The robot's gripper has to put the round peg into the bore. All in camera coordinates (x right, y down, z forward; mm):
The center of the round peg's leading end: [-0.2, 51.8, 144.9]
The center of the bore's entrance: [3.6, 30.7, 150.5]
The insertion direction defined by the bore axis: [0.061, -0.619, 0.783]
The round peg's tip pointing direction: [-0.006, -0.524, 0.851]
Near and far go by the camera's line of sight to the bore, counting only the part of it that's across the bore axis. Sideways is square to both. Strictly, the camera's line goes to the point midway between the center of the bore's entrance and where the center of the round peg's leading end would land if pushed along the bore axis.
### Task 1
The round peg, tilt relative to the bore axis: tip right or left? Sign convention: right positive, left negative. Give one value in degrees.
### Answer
-4

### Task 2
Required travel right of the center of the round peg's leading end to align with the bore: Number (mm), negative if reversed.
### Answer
2.3

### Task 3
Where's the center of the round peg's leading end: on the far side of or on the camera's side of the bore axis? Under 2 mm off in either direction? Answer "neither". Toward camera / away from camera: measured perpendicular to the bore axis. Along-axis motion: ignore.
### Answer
far side

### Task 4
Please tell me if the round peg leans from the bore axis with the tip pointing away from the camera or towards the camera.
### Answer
away
